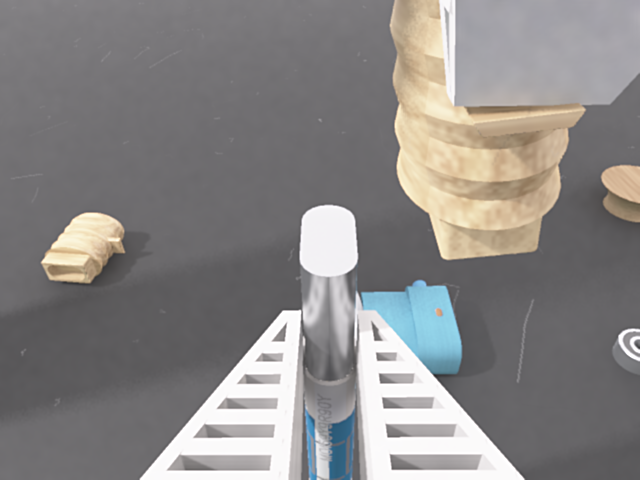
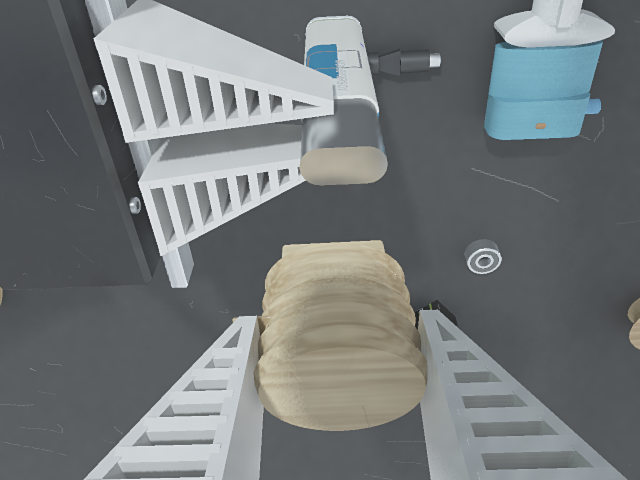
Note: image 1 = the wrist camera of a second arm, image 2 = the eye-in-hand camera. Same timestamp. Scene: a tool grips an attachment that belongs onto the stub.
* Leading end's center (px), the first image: [471, 210]
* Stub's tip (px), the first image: [328, 237]
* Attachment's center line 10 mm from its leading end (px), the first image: [473, 160]
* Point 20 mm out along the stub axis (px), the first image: [327, 145]
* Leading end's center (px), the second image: [333, 265]
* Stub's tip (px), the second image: [343, 166]
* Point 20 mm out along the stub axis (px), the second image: [346, 211]
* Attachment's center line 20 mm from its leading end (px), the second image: [336, 312]
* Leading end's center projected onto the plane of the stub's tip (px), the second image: [332, 245]
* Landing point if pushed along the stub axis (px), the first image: [463, 248]
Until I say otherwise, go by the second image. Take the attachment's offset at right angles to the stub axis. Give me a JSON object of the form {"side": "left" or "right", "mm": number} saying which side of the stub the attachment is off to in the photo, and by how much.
{"side": "left", "mm": 4}
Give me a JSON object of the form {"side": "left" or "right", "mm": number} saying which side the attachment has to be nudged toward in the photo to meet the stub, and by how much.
{"side": "right", "mm": 4}
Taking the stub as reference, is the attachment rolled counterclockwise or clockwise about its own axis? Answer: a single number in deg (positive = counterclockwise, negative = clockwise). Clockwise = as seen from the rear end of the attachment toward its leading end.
0
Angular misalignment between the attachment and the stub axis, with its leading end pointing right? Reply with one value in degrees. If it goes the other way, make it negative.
-1
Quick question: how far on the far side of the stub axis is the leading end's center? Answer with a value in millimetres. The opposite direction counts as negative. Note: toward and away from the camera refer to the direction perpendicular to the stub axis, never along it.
26
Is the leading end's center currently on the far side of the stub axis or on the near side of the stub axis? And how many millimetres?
Far side, 26 mm
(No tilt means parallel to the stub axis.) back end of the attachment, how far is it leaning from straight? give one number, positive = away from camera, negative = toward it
-7°
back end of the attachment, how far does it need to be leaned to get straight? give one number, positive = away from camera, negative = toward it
+7°
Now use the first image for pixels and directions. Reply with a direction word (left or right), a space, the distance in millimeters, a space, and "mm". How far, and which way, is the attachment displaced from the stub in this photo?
right 26 mm
